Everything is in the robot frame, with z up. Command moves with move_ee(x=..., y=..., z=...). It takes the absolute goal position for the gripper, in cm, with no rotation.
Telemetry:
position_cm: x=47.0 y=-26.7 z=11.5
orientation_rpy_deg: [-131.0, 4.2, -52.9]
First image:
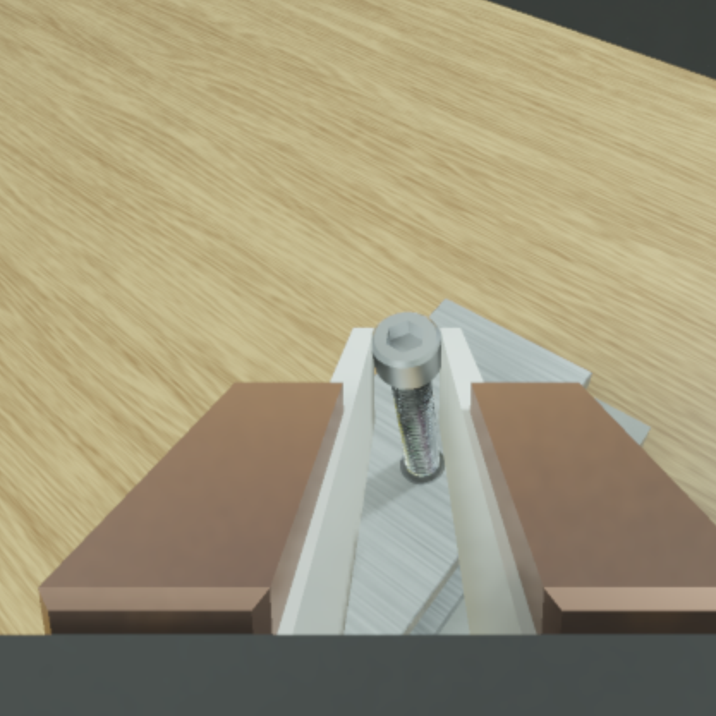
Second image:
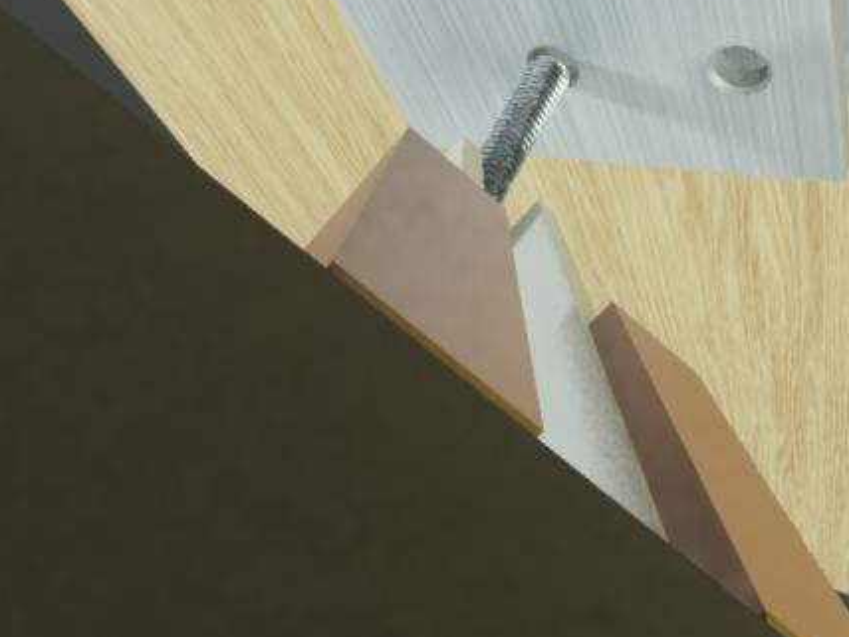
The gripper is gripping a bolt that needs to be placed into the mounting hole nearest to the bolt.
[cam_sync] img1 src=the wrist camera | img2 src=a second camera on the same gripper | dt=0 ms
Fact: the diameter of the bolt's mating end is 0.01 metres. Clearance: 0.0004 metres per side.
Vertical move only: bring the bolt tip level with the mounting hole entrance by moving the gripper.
move_ee(x=47.0, y=-26.7, z=11.4)
